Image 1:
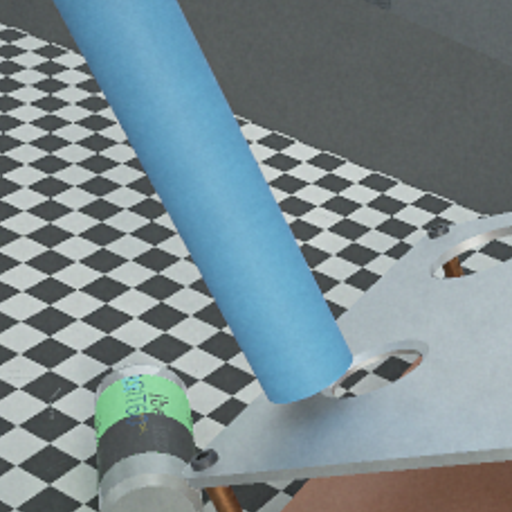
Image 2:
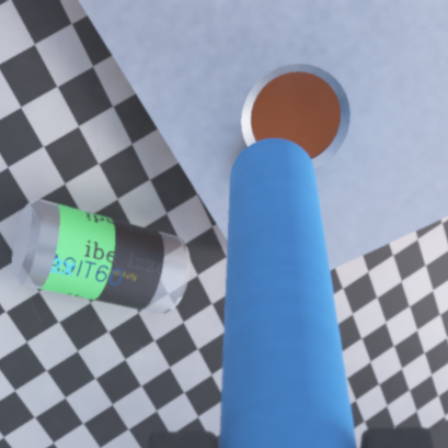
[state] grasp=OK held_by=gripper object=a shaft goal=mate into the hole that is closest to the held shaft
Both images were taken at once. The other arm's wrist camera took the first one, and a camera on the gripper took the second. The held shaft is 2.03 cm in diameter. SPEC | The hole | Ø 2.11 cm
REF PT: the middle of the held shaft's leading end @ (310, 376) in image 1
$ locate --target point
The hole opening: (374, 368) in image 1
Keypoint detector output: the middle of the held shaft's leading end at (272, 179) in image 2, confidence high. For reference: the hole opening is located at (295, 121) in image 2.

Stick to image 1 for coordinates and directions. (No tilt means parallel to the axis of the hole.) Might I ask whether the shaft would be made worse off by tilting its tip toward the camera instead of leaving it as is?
No
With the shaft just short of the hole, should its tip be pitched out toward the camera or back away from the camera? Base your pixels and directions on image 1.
Out toward the camera
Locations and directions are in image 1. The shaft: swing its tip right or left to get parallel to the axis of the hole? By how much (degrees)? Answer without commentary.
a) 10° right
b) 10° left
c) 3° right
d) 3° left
d
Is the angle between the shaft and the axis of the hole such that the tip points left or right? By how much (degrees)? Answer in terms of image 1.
Right, 3°
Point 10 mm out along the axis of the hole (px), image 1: (357, 327)
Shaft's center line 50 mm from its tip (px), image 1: (199, 163)
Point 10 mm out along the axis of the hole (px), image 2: (297, 136)
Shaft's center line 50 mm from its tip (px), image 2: (279, 303)
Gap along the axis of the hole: 0.004 m
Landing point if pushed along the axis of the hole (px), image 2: (272, 172)
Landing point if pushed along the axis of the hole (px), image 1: (317, 393)
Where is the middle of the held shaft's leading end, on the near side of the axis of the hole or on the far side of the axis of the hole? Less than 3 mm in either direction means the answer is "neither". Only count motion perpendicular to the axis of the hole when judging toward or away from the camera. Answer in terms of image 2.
Far side
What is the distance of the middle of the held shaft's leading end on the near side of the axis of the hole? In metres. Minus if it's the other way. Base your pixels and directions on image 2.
-0.012
